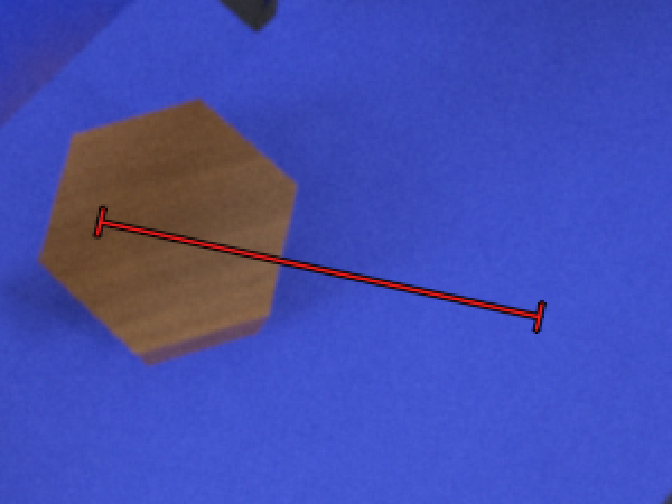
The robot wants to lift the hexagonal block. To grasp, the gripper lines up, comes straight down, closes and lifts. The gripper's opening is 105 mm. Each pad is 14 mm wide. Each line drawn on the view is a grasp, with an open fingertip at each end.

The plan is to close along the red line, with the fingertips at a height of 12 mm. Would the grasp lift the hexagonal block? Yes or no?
No
